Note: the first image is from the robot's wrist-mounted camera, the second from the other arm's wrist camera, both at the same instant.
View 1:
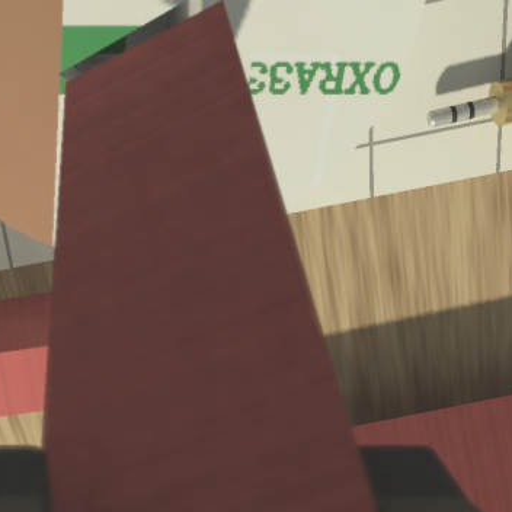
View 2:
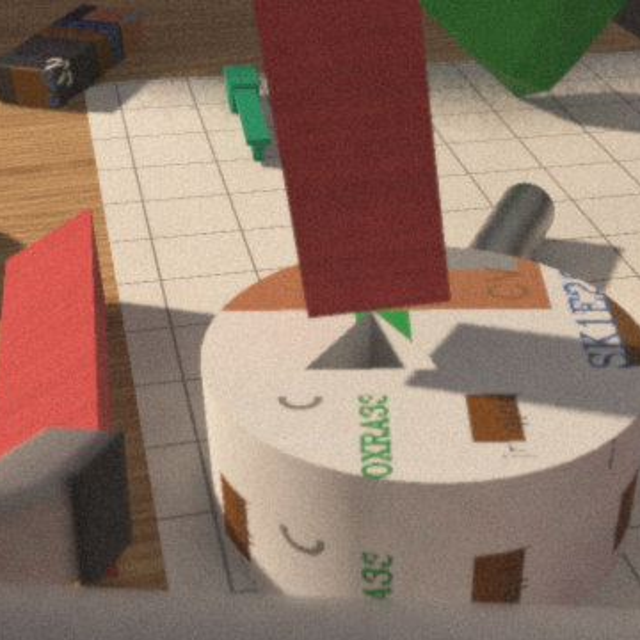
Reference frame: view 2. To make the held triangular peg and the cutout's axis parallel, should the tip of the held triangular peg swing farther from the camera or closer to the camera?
farther

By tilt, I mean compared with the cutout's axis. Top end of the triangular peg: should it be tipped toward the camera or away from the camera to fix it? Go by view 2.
toward

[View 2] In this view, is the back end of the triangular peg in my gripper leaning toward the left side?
Yes

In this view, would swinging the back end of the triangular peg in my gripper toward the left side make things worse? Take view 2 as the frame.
Yes
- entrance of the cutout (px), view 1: (150, 74)
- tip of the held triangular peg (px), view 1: (162, 85)
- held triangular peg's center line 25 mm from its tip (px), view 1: (170, 148)
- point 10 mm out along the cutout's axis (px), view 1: (158, 88)
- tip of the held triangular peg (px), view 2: (378, 293)
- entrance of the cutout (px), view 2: (373, 348)
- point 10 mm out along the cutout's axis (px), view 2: (373, 304)
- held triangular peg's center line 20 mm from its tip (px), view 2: (364, 194)
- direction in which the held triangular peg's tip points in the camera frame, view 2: [0.10, 0.83, 0.55]
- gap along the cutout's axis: 12 mm
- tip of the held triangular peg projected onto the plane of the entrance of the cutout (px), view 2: (378, 348)
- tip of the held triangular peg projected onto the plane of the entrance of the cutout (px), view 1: (151, 68)

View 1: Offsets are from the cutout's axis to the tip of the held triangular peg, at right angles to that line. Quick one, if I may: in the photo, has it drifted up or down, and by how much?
Up, 1 mm
